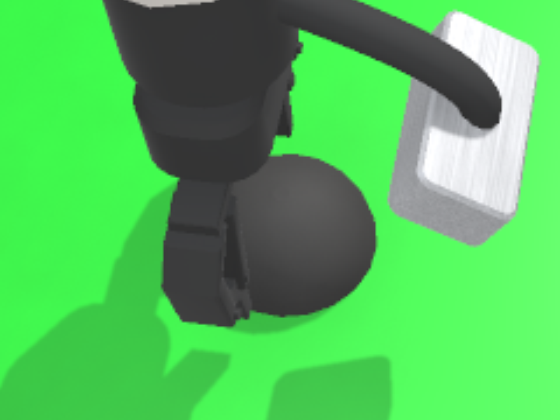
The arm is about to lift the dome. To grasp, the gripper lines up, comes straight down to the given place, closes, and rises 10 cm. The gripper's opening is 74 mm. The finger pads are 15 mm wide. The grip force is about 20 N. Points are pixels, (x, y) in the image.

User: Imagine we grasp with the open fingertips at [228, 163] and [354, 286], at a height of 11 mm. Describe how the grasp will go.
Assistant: It's held firmly, and lifts cleanly.
